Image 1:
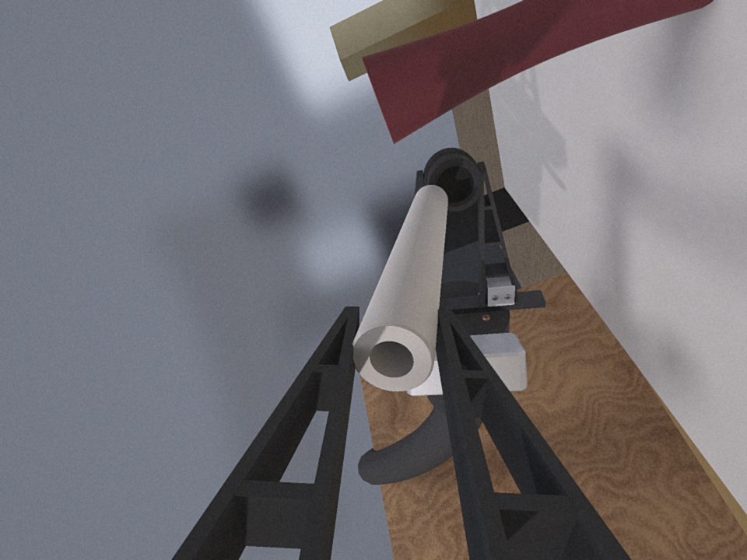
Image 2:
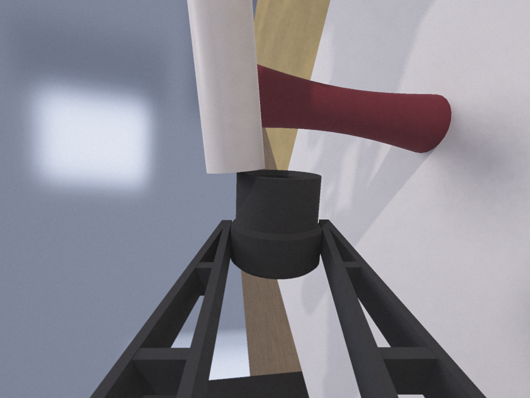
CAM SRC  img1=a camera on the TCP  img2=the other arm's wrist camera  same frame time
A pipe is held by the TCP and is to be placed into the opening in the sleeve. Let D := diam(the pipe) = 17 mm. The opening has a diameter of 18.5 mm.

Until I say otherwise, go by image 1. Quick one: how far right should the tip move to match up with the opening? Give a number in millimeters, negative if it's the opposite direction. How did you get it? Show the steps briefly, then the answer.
Tip at (430, 201), opening at (455, 185)
Gap along the axis ≈ 1.2 mm
Pushed straight in, it lands at (430, 201)
Its miss has a component of 23.4 px left
Scale that way ≈ 2.0 px/mm
Offset = 23.4 / 2.0 = 11.7 mm
So: 11.7
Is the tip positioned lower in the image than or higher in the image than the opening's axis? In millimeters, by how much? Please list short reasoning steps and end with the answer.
Tip at (430, 201), opening at (455, 185)
Gap along the axis ≈ 1.2 mm
Pushed straight in, it lands at (430, 201)
Its miss has a component of 16.0 px down in the image
Scale that way ≈ 1.98 px/mm
Offset = 16.0 / 1.98 = 8.1 mm
So: 8.1 mm lower
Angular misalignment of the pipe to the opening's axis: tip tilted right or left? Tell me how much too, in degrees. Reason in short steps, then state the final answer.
Tip at (430, 201)
50 mm back along its center line: (423, 232)
If it were straight, that would be at (438, 234)
The difference has a component of 15.3 px left
At about 2.57 px/mm, that's 15.3 / 2.57 = 6.0 mm
Its rear end leans asin(6.0 / 50) = 7° that way, so its tip points right
So: 7° right
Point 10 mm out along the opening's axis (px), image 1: (457, 190)
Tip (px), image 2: (236, 170)
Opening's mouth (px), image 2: (278, 173)
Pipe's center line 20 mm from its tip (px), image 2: (229, 99)
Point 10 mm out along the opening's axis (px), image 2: (280, 141)
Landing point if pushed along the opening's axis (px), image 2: (236, 174)
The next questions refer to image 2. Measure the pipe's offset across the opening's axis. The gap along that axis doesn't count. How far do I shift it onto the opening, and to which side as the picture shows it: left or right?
13.0 mm to the right
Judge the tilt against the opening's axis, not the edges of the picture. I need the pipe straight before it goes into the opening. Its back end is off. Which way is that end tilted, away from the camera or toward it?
Away from the camera.
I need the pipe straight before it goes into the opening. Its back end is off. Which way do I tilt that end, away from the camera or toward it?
Toward the camera.
